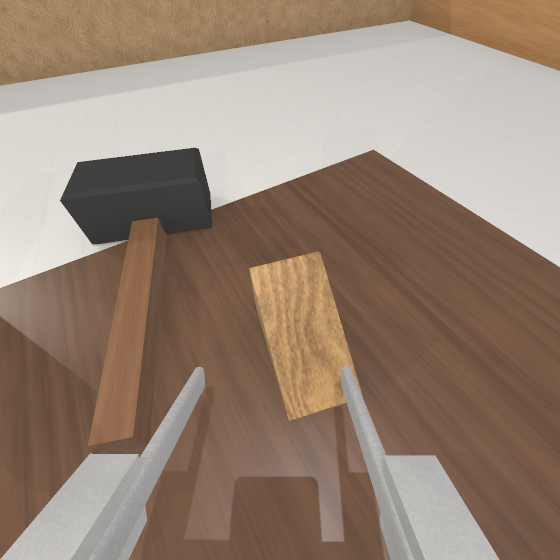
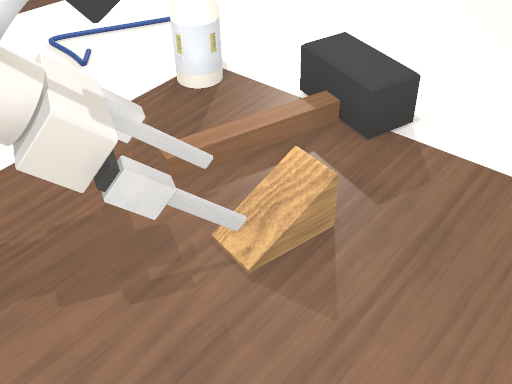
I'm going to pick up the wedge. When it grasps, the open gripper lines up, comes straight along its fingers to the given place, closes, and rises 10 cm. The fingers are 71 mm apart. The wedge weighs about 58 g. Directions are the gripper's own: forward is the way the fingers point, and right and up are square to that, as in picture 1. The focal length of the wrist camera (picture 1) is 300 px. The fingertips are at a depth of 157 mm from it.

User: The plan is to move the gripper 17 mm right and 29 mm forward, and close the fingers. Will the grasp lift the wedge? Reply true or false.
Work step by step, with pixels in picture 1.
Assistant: Open fingertips: (244, 351) and (360, 351)
Their height above the table: 15 mm
Way in: clear.
The fingers overlap it by 11 mm from their tips.
Width at the pads: 48 mm
Once gripped, the pads press on it about 15° from head-on.
Weight: about 58 g
Center of mass: (298, 322)
The pads can hold that.
Answer: true

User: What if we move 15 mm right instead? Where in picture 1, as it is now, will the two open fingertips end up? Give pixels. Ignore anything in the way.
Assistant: (233, 376) and (369, 376)

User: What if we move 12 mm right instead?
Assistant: (227, 376) and (363, 376)
